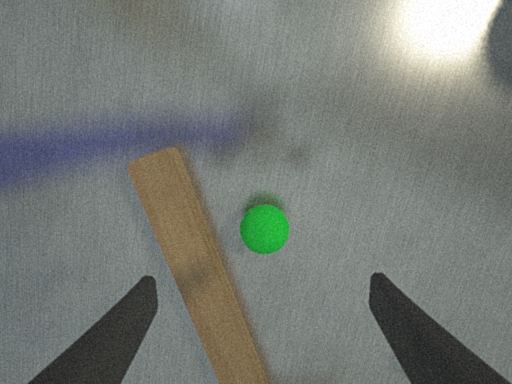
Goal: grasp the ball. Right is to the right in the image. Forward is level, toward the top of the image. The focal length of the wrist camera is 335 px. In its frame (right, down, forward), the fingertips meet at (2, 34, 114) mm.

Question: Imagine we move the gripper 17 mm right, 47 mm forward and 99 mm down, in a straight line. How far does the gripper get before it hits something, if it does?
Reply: All the way
